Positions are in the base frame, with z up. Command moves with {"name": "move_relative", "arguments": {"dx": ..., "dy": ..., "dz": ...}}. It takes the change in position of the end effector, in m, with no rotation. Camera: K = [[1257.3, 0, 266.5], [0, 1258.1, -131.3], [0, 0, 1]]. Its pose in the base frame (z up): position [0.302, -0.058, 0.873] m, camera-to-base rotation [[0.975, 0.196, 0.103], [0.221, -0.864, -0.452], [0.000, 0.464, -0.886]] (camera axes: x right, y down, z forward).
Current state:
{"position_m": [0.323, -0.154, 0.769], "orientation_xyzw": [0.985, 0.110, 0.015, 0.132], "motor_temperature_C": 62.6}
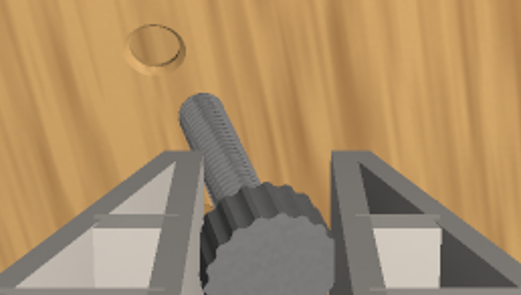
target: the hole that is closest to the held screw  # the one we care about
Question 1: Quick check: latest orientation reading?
[0.985, 0.110, 0.015, 0.132]
